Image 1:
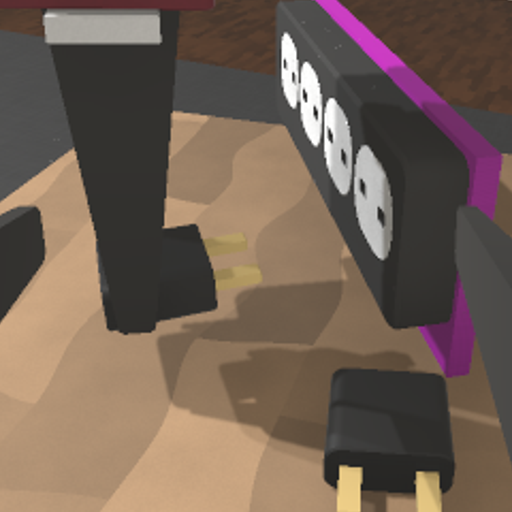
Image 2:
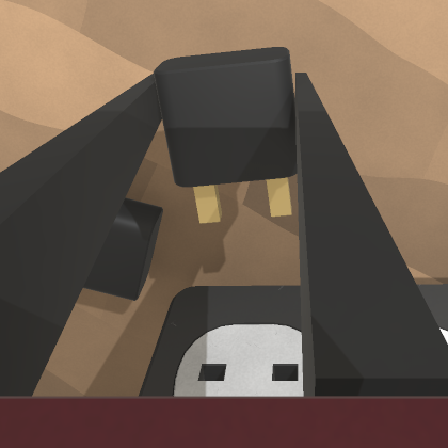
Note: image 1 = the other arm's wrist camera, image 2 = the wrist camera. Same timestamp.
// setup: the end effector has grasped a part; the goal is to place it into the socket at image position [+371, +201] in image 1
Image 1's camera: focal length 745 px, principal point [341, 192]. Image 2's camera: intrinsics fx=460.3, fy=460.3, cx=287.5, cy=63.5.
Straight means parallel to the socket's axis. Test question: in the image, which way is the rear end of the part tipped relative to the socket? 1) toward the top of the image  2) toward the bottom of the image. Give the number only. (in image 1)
2

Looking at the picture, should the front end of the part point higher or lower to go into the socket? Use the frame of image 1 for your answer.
lower

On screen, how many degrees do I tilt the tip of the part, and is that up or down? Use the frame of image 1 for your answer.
4°, down

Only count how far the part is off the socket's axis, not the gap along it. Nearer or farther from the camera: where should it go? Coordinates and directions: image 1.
nearer

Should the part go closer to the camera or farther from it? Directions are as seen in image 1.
Closer

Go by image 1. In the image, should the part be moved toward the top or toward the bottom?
Top

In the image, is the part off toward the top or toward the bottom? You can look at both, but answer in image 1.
Bottom

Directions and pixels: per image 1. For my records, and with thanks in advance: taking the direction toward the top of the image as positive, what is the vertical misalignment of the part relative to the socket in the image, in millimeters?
-14.7 mm

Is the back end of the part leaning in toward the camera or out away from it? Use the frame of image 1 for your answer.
toward
